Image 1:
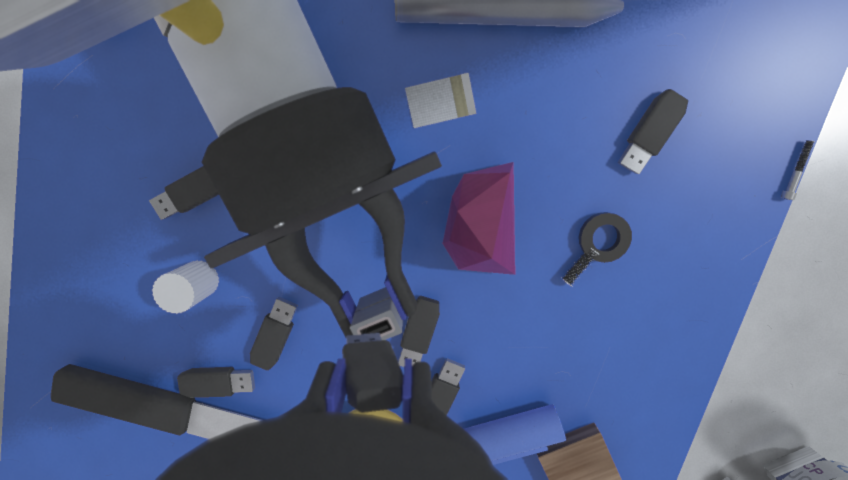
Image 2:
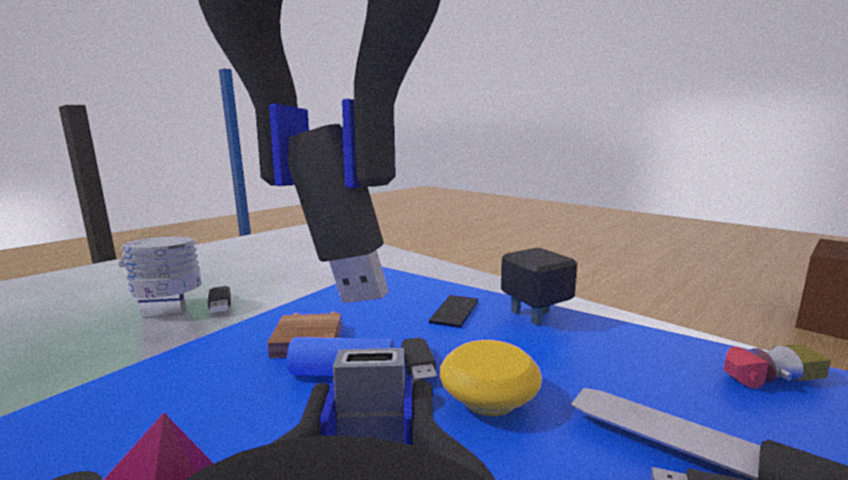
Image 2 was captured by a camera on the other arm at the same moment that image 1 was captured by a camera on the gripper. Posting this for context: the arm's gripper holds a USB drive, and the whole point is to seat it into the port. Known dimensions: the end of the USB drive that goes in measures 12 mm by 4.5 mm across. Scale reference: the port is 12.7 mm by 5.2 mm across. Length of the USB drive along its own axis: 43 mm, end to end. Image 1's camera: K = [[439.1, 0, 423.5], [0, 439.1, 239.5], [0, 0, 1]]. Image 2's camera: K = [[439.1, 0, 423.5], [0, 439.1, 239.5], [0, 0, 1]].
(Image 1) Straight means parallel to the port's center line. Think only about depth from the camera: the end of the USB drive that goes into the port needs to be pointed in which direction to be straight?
Toward the camera
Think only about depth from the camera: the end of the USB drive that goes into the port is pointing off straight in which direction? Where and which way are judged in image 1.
Away from the camera
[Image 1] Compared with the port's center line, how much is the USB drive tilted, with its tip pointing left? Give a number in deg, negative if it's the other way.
11
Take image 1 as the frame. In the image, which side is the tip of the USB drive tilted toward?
Left
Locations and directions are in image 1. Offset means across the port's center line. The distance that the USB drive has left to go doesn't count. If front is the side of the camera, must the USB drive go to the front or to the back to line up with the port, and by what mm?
To the back, 5 mm.
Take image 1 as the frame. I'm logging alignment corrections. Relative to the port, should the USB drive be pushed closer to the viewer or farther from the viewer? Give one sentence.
It should be pushed farther from the viewer.
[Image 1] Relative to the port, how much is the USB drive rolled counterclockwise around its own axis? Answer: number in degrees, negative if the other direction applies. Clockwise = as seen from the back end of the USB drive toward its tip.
-24
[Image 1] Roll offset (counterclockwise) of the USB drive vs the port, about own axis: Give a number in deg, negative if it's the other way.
-24
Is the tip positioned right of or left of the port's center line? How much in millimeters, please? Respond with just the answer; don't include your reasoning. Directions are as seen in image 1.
4 mm left
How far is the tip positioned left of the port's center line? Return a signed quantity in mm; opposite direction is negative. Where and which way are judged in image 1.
4
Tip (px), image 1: [363, 340]
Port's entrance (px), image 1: [376, 329]
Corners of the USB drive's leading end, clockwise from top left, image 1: [346, 335], [379, 332], [379, 344], [346, 347]
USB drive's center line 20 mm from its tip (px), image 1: [369, 363]
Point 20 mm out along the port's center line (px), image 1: [371, 355]
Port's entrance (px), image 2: [369, 357]
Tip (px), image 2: [365, 298]
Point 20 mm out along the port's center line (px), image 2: [367, 287]
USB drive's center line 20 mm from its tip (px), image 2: [342, 223]
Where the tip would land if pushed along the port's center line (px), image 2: [368, 367]
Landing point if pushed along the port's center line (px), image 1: [368, 316]
